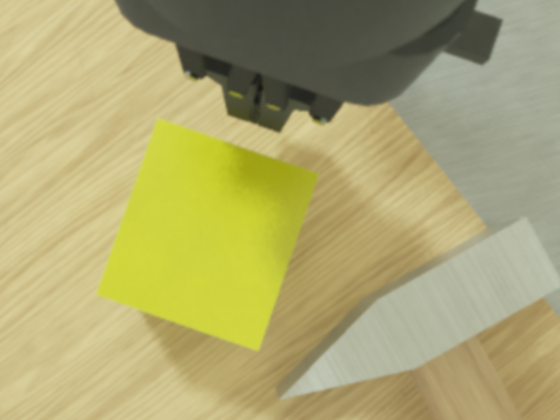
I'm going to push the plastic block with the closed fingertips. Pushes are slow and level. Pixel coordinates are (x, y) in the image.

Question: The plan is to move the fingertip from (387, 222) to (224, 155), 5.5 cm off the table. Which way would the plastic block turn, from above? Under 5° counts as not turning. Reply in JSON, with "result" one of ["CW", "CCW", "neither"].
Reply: {"result": "CCW"}
